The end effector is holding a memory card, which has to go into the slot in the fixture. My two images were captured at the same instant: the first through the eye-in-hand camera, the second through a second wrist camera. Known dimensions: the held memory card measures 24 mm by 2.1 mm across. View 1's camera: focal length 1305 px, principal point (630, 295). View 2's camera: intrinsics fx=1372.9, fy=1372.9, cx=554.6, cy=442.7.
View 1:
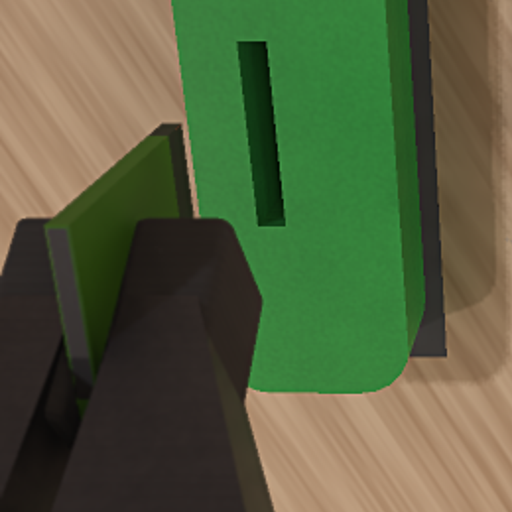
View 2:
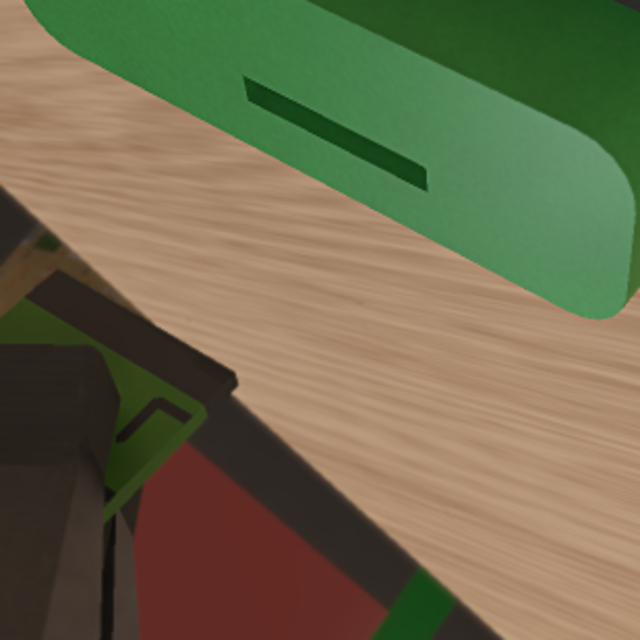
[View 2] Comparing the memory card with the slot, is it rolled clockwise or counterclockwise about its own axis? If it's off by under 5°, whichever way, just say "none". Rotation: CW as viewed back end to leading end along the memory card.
none
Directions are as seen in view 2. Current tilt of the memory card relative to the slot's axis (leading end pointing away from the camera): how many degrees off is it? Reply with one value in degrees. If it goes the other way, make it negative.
0
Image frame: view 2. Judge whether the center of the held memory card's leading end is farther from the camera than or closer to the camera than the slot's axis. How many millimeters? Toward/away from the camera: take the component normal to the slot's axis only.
0 mm
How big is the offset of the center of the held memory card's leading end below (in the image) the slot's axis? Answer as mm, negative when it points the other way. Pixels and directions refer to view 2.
1
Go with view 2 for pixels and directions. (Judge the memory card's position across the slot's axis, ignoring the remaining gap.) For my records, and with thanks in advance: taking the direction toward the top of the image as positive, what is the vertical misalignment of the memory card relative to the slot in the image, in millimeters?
-1 mm
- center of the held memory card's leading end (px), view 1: (186, 226)
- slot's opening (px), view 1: (262, 136)
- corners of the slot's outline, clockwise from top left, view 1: (236, 41), (266, 41), (285, 226), (257, 226)
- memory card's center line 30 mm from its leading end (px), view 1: (86, 341)
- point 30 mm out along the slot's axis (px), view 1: (195, 212)
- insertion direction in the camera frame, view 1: [-0.01, -0.40, 0.92]
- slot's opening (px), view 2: (333, 133)
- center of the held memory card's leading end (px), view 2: (147, 324)
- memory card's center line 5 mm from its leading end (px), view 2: (113, 356)
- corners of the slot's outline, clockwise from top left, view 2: (242, 74), (426, 167), (427, 192), (247, 100)
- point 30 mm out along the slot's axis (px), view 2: (151, 304)
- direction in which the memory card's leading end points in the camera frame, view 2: [0.54, -0.69, 0.47]
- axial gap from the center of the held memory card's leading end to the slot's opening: 32 mm
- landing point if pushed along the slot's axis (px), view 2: (341, 140)
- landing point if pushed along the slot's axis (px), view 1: (258, 143)
